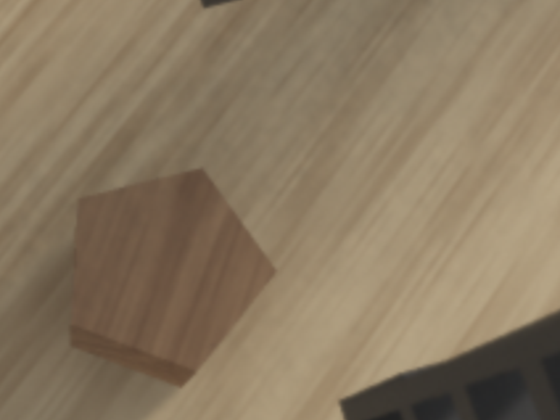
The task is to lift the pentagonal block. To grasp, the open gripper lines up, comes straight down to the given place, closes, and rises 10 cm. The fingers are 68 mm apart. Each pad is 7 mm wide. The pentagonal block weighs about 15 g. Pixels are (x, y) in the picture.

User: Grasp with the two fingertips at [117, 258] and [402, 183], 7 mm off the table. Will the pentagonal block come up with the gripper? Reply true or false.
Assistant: false
